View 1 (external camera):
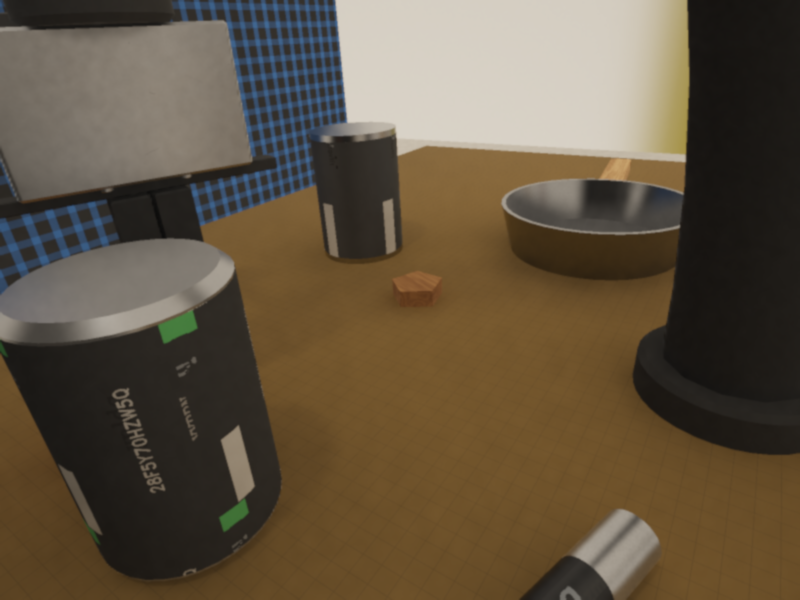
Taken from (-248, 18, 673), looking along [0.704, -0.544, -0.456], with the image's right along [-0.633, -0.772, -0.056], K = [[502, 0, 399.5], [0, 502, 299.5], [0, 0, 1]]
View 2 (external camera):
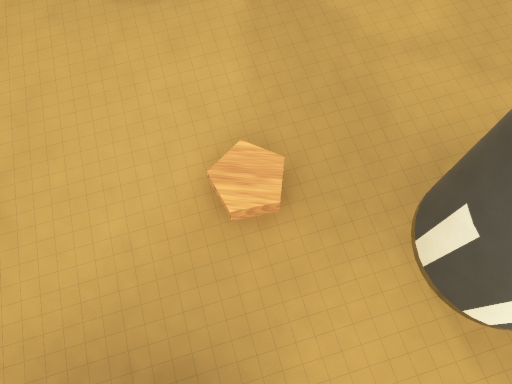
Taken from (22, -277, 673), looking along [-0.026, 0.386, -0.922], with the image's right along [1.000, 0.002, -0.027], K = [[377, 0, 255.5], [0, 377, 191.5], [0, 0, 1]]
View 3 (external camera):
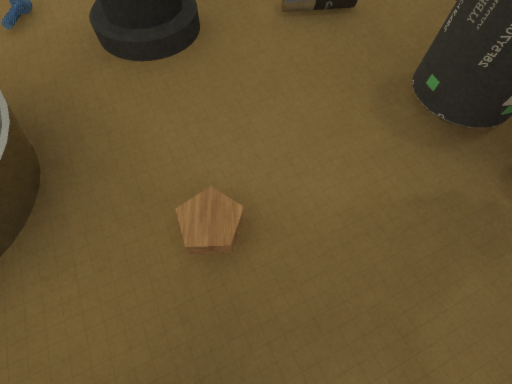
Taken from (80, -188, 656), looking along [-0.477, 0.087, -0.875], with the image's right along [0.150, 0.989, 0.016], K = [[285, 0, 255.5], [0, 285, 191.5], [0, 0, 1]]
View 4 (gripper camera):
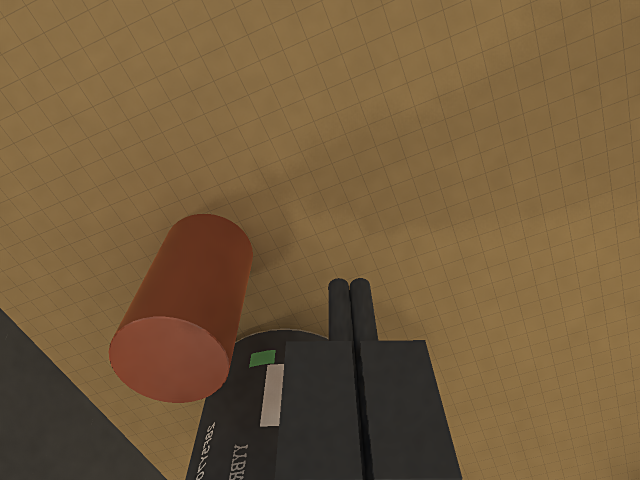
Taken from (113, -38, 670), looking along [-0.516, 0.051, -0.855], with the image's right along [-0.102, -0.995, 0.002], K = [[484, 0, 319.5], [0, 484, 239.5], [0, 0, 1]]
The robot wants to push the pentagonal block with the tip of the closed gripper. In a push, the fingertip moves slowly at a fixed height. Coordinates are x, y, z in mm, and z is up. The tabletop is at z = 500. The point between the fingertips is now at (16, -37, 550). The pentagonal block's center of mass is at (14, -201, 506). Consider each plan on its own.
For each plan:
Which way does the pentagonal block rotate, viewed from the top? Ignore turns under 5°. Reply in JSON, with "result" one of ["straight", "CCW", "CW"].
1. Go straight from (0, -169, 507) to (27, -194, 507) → {"result": "CW"}
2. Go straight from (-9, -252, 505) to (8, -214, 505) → {"result": "straight"}
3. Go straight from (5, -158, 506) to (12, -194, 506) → {"result": "straight"}
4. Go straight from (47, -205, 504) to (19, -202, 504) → {"result": "straight"}
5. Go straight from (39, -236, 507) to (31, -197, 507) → {"result": "CCW"}
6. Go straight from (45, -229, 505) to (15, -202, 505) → {"result": "straight"}
